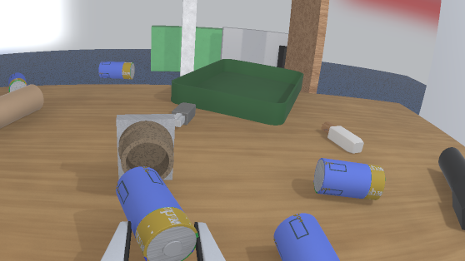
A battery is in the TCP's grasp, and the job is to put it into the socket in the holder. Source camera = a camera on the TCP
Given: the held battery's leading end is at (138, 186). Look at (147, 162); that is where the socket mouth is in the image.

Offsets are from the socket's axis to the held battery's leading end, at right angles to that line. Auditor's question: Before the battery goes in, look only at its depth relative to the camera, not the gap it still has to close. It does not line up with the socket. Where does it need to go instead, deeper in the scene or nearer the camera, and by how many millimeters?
Nearer the camera, 2.9 mm
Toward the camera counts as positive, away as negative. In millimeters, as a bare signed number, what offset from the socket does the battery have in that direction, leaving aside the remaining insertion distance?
-2.9
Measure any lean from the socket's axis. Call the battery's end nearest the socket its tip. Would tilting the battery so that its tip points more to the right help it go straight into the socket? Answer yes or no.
yes
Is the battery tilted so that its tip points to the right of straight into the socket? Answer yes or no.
no
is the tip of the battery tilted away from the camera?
no
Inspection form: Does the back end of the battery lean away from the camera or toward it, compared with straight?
The back end leans 2° away from the camera.
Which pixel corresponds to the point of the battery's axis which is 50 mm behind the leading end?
(172, 247)
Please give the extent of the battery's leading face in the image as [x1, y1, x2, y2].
[115, 166, 160, 205]
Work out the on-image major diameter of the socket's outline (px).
43 px
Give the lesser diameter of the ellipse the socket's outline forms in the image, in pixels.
38 px
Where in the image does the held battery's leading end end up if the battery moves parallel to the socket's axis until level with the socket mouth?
(137, 167)
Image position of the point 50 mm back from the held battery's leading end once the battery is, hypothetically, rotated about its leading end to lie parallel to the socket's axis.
(142, 250)
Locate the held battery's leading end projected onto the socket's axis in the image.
(149, 181)
